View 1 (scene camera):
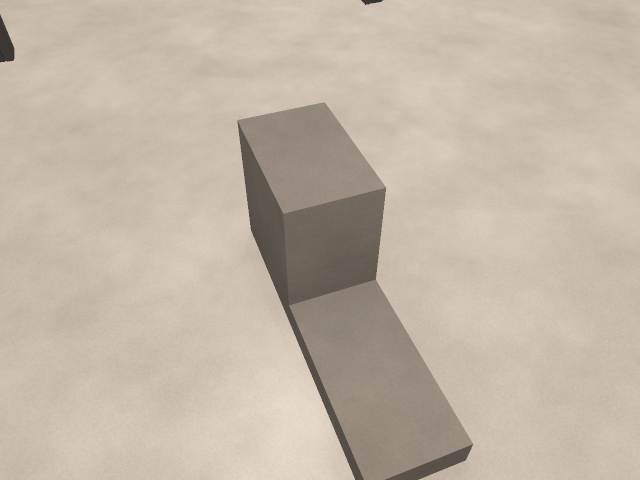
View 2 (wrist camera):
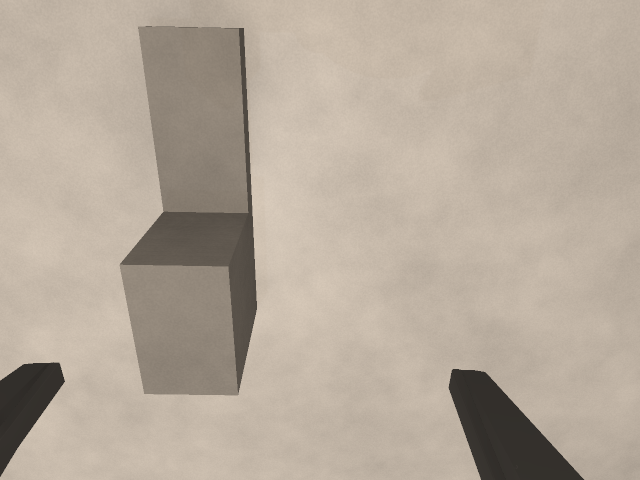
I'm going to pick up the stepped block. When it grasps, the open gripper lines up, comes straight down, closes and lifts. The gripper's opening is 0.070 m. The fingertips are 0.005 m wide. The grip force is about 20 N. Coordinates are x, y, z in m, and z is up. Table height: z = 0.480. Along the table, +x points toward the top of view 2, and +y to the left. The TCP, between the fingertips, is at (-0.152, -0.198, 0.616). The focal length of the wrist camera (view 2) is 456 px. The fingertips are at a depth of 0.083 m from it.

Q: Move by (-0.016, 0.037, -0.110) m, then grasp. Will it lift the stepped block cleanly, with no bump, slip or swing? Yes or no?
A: Yes
